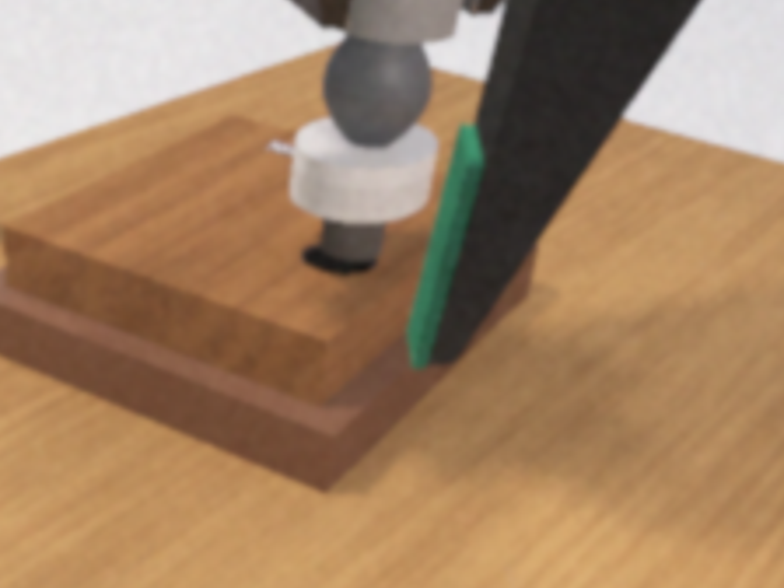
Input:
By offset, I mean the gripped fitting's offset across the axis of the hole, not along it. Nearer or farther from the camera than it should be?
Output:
nearer
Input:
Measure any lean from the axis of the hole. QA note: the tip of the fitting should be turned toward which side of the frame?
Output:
Right
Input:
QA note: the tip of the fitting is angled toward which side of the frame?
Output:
Left
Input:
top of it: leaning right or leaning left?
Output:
right
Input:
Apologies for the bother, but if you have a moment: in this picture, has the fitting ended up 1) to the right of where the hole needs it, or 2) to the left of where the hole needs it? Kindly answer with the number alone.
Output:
1
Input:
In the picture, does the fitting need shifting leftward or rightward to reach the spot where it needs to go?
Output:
It needs shifting leftward.
